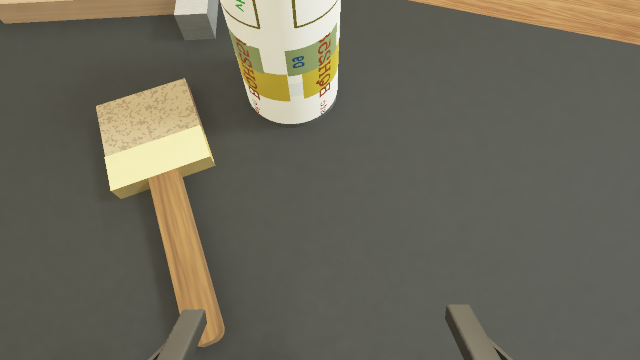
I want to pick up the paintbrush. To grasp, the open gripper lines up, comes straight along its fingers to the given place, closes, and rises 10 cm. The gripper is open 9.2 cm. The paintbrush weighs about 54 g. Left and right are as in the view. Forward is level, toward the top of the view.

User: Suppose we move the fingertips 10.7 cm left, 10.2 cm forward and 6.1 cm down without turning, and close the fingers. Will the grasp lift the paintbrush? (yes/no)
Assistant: yes
